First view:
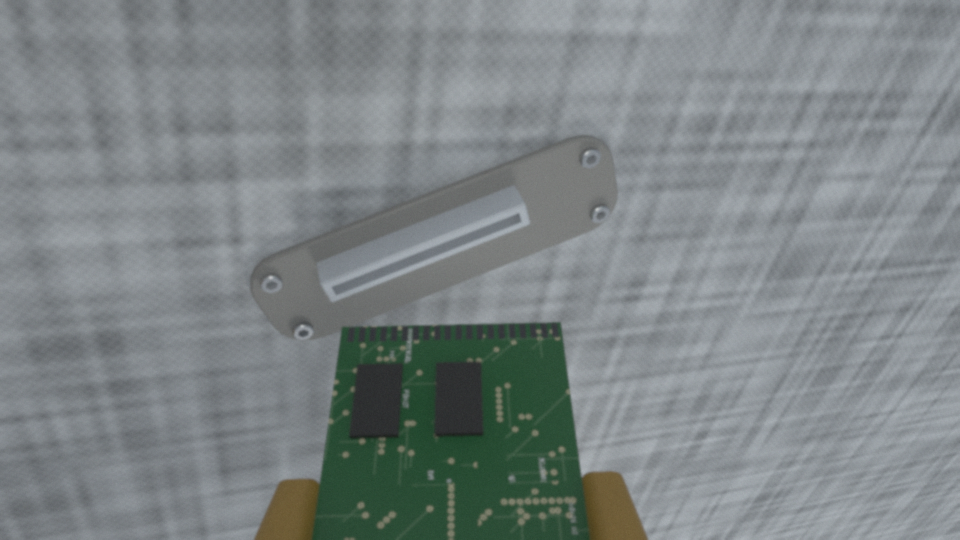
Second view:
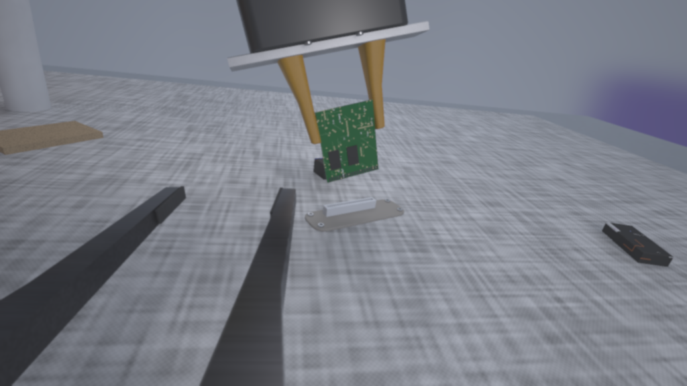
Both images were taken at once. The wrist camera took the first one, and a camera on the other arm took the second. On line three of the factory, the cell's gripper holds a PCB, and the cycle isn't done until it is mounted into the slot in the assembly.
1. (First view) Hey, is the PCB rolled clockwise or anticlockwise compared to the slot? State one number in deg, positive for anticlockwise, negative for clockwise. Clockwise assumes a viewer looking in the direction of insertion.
-14
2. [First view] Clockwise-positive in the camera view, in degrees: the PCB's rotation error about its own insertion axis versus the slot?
14°
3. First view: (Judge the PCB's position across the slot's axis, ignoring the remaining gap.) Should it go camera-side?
No.
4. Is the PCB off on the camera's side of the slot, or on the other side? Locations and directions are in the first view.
the camera's side
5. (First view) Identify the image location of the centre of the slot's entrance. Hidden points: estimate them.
(427, 254)
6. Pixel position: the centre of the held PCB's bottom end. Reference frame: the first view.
(451, 326)
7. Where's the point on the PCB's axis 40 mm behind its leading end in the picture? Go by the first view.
(451, 525)
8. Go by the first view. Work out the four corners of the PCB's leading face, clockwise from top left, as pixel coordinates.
(342, 325), (559, 321), (559, 326), (343, 331)
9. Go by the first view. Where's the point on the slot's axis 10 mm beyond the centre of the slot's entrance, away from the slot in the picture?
(439, 285)
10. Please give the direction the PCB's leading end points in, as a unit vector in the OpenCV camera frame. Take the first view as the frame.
[-0.02, -0.70, 0.71]
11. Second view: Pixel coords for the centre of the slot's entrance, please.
(350, 202)
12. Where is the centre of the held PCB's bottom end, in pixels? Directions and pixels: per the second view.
(353, 175)
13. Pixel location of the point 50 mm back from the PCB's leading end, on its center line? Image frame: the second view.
(345, 112)
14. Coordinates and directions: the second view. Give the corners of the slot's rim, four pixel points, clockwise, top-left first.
(326, 205), (371, 198), (373, 199), (328, 207)
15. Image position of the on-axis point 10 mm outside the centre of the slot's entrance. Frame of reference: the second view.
(352, 191)
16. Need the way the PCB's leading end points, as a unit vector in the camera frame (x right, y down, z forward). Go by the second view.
[0.13, 0.85, 0.52]
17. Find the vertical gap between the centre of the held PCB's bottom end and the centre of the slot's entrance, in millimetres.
23 mm
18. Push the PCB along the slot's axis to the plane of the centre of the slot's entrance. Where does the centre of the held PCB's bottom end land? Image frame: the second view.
(349, 202)
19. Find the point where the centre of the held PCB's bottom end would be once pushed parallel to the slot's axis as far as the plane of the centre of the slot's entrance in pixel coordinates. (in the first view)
(424, 251)
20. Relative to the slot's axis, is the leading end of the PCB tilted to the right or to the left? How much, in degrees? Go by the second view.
right, 13°
